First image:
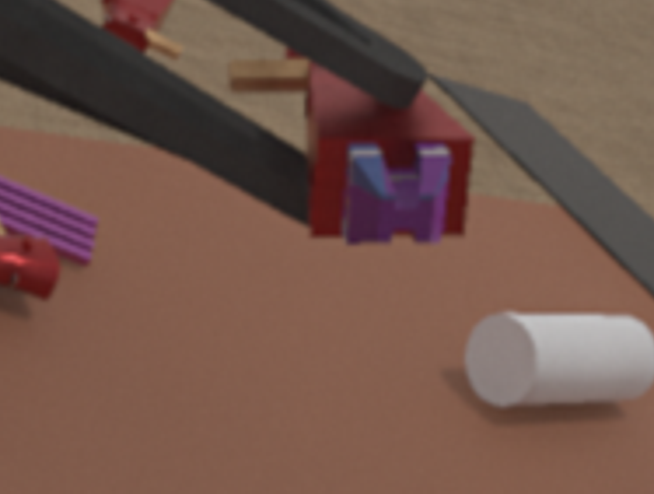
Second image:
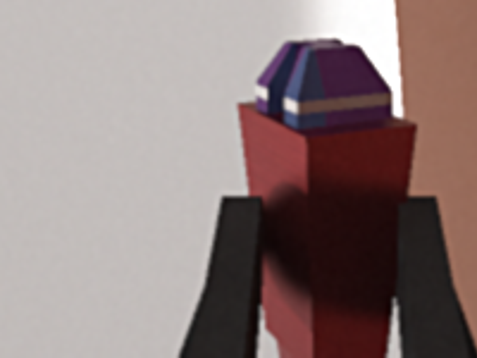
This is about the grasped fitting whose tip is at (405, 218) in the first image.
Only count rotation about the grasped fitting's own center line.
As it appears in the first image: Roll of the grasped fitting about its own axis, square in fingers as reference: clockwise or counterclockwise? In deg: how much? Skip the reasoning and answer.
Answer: counterclockwise, 26 degrees
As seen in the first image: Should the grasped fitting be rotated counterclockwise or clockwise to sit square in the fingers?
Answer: clockwise
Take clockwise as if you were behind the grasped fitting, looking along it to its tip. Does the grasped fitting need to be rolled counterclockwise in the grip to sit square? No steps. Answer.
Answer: yes
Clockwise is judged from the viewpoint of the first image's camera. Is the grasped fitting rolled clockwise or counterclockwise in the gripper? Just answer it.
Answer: counterclockwise
